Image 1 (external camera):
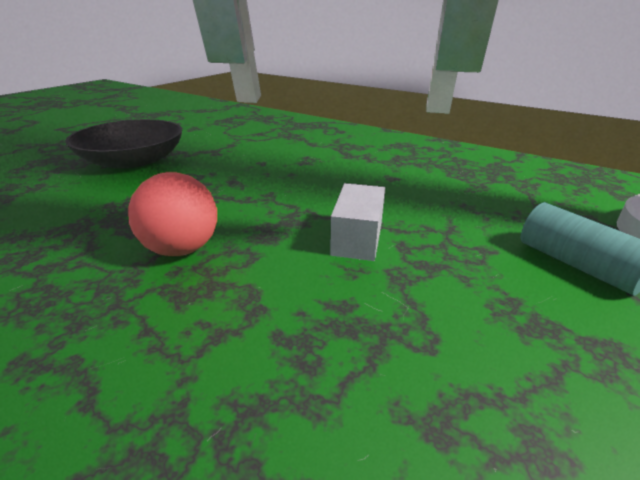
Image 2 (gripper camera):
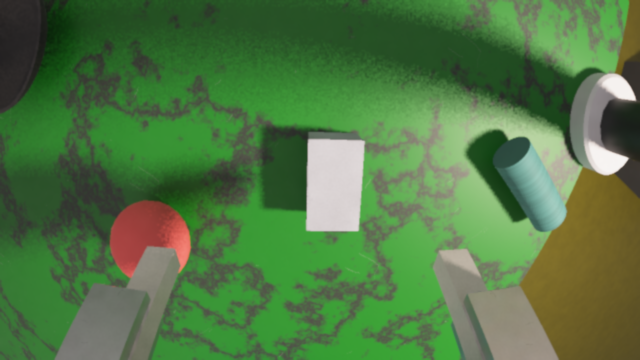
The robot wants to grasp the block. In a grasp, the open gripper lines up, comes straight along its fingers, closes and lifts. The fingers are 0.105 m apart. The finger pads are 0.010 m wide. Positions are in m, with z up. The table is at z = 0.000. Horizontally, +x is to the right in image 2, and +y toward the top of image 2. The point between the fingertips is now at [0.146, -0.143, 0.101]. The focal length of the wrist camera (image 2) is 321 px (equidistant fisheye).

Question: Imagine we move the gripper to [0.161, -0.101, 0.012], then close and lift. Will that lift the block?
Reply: Yes.

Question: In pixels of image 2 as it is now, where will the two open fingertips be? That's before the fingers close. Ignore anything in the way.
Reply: [245, 124] and [411, 128]

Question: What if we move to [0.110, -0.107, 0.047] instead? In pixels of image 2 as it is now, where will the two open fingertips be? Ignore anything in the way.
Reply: [147, 148] and [337, 147]

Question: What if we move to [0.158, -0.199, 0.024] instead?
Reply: [249, 273] and [401, 273]
